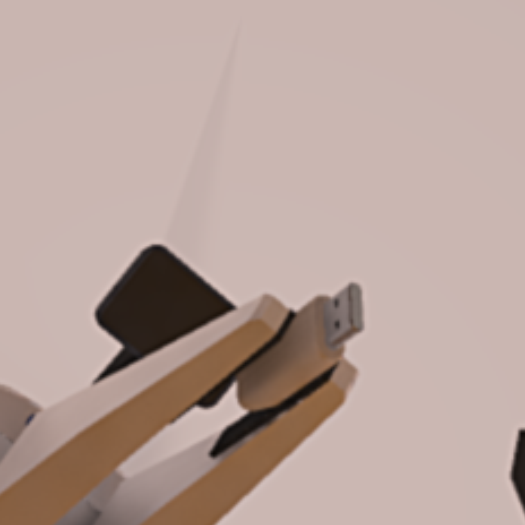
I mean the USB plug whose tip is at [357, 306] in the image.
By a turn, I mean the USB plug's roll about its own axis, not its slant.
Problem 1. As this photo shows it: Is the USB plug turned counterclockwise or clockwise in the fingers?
Counterclockwise

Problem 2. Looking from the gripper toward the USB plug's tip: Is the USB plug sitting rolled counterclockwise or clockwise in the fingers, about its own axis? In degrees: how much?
Clockwise, 30°

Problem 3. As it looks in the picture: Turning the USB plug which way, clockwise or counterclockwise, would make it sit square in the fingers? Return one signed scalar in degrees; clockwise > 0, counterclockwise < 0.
+30
